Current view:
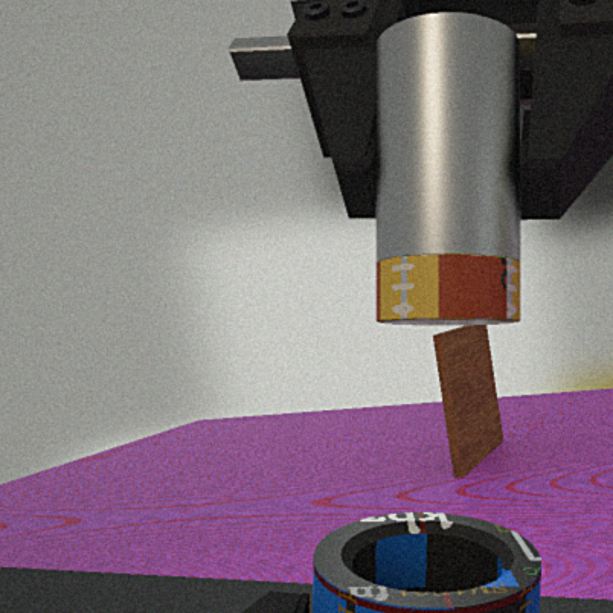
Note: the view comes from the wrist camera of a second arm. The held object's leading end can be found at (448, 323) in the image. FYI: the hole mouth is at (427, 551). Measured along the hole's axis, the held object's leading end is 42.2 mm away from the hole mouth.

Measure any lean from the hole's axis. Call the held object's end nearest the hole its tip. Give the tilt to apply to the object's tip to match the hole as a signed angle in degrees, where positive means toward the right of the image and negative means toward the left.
-2°

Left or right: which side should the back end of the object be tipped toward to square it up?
Right

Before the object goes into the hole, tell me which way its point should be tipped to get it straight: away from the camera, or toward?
Away

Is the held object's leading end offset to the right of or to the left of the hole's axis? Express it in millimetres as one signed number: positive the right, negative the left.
+2.6
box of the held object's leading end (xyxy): [376, 320, 520, 325]
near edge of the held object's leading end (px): (449, 320)
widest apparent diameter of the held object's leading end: 144 px
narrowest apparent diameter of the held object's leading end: 6 px
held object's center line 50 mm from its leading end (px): (447, 47)
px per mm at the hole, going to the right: 5.4
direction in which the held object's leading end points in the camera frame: [0.00, 1.00, -0.02]
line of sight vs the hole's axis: 67 deg
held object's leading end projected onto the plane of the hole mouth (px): (441, 551)
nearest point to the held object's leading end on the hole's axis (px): (434, 323)
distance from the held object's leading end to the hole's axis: 2.6 mm
